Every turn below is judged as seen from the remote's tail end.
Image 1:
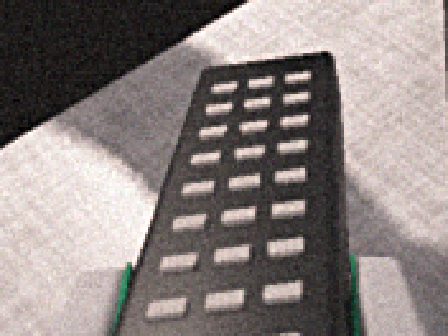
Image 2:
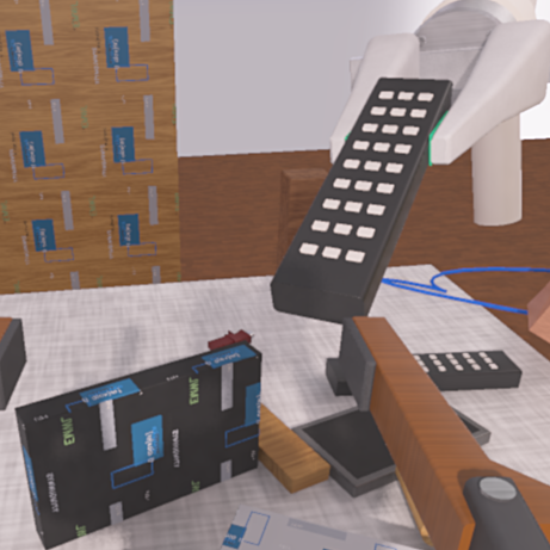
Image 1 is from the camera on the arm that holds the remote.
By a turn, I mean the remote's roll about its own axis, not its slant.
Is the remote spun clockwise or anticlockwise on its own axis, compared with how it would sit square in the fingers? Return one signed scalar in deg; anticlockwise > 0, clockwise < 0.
6.6
